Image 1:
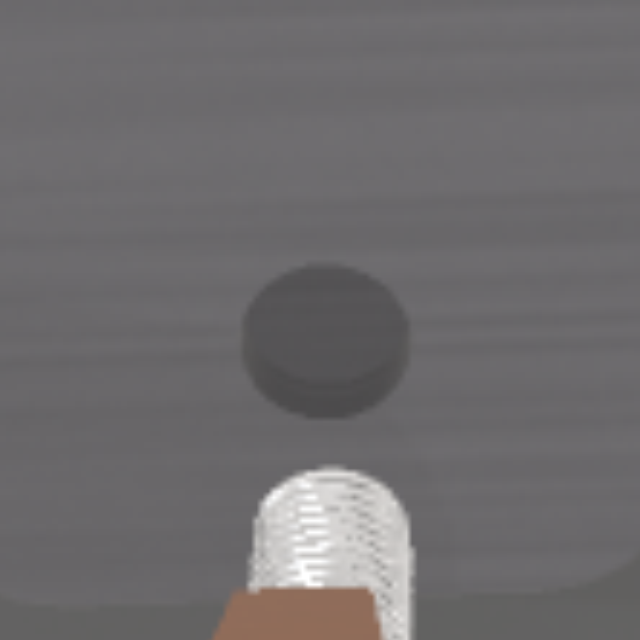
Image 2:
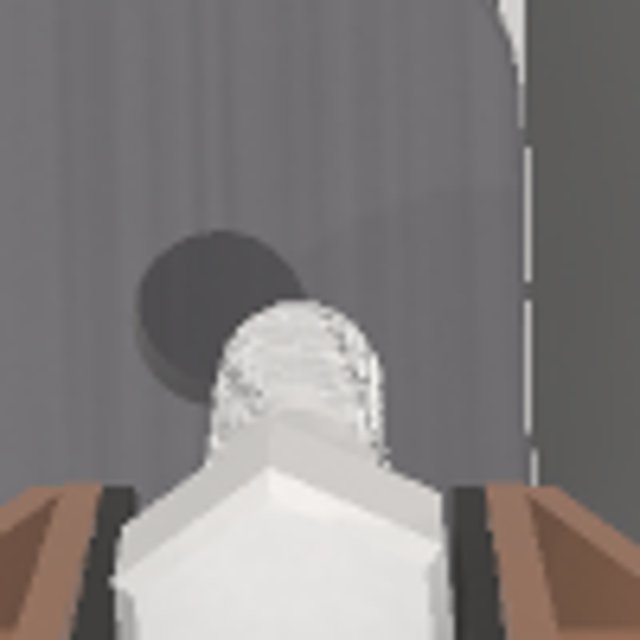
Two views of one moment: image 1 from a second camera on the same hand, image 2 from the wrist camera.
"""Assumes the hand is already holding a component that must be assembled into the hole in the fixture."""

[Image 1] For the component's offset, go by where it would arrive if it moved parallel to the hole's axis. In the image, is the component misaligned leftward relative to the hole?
No
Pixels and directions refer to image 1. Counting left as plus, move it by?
0.7 mm
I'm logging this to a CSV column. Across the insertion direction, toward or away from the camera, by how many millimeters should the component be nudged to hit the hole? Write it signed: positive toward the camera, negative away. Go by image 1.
4.1
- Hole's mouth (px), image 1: (325, 343)
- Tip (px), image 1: (332, 535)
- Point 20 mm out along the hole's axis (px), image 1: (317, 535)
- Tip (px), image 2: (298, 381)
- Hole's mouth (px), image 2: (220, 319)
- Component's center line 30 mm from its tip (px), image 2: (291, 602)
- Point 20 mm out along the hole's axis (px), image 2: (206, 436)
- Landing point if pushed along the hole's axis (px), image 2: (301, 309)
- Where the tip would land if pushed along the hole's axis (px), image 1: (336, 413)
